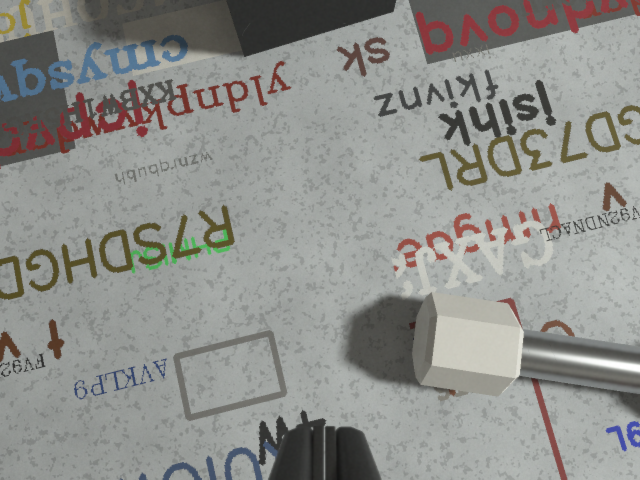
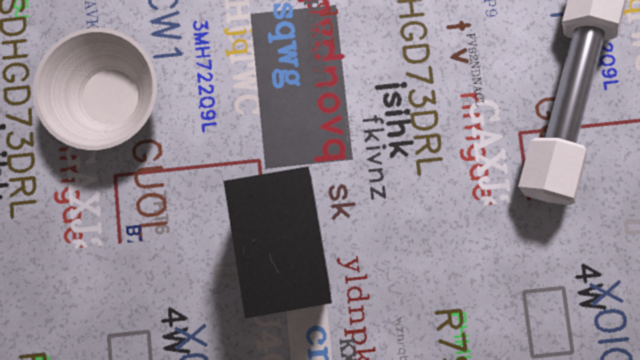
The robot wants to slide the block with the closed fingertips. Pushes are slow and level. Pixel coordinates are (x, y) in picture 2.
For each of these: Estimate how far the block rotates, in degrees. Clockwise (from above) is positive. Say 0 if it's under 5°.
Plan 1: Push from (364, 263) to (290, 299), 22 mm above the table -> 28
